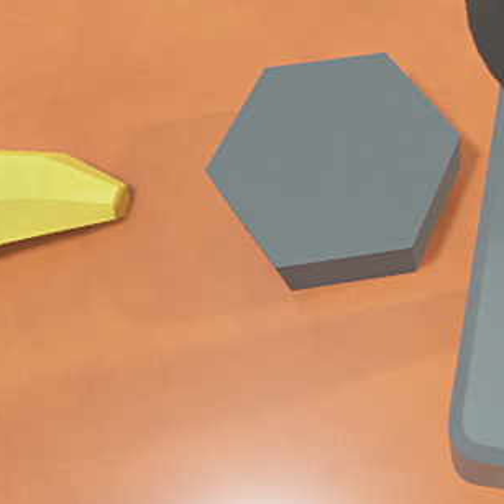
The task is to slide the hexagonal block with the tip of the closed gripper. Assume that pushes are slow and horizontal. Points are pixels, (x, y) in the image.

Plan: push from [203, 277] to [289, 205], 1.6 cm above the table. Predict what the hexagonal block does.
It slides along with almost no turn.
